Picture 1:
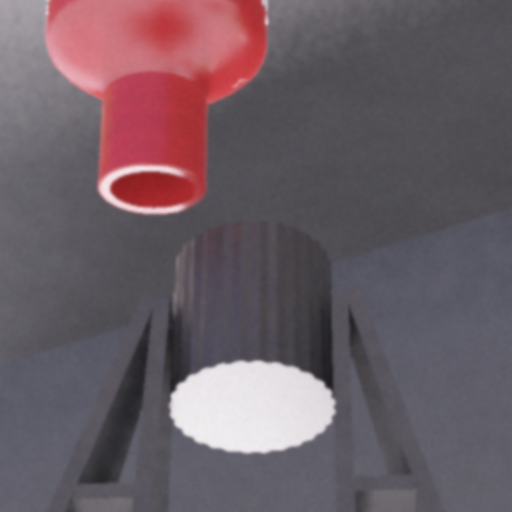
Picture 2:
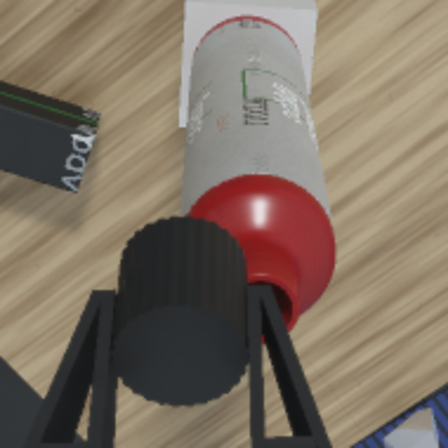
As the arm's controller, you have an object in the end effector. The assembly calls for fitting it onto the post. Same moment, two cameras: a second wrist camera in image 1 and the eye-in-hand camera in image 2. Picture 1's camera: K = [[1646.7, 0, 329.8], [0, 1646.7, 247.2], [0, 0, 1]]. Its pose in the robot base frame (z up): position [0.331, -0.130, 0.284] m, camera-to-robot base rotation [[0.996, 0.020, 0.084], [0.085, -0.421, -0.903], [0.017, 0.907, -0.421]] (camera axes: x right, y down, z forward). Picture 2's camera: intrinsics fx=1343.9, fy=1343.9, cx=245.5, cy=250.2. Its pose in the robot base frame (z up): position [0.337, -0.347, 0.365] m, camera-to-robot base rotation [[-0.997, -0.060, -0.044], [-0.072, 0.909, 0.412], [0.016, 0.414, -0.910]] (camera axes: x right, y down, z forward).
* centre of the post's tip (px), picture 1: (152, 190)
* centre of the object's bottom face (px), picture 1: (253, 269)
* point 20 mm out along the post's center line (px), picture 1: (146, 388)
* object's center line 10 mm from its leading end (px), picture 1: (253, 352)
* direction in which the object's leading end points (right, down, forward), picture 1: [-0.02, -0.78, 0.62]
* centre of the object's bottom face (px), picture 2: (183, 266)
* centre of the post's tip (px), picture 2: (260, 310)
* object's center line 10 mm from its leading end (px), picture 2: (181, 320)
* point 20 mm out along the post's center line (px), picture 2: (264, 390)
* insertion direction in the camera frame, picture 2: [-0.02, -0.41, 0.91]
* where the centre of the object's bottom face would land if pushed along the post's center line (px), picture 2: (184, 250)
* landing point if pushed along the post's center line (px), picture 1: (254, 227)
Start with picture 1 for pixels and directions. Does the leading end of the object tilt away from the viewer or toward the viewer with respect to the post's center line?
away
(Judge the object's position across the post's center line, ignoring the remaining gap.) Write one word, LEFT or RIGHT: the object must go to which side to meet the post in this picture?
LEFT
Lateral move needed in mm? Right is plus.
-10 mm
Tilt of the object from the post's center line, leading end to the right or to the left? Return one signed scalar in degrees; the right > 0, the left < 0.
0.8
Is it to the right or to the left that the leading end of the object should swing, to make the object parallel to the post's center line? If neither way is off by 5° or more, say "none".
none
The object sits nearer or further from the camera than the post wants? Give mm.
Further, 8 mm.
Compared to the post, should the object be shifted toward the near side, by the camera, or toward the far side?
Toward the near side, 8 mm.
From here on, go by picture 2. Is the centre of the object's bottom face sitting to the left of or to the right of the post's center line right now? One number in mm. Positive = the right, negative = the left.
-9
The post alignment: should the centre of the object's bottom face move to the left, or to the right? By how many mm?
9 mm right
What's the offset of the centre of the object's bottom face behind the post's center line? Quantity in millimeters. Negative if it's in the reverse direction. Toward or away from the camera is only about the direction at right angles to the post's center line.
-8
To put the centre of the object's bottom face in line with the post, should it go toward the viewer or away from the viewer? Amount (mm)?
8 mm away
